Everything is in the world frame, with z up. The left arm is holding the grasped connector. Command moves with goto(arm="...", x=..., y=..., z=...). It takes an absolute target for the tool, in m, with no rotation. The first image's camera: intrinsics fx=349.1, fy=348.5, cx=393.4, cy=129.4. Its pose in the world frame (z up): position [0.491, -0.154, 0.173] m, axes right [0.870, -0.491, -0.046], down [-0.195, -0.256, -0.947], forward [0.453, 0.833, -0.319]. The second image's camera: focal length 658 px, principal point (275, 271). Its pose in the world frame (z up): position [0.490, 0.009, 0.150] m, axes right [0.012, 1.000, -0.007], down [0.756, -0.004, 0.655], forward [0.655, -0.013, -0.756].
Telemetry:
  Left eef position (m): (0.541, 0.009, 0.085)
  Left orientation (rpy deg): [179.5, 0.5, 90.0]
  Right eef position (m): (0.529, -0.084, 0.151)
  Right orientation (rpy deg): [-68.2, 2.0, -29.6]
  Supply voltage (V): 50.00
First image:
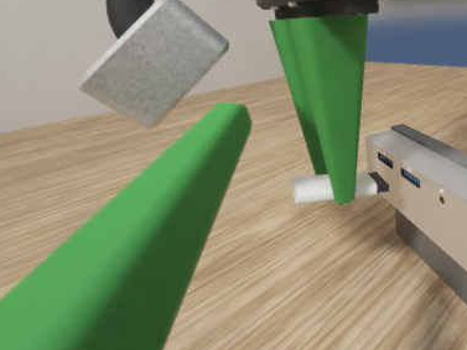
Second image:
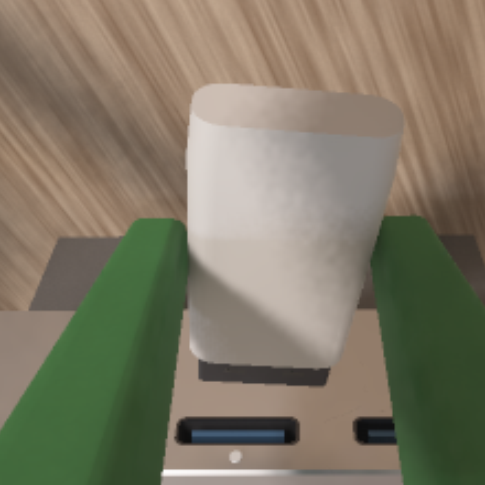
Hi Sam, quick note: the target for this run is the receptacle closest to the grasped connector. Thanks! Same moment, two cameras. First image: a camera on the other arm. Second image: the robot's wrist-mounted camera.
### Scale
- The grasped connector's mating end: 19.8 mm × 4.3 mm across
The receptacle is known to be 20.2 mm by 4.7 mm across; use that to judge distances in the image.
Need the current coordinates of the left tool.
(0.541, 0.009, 0.085)
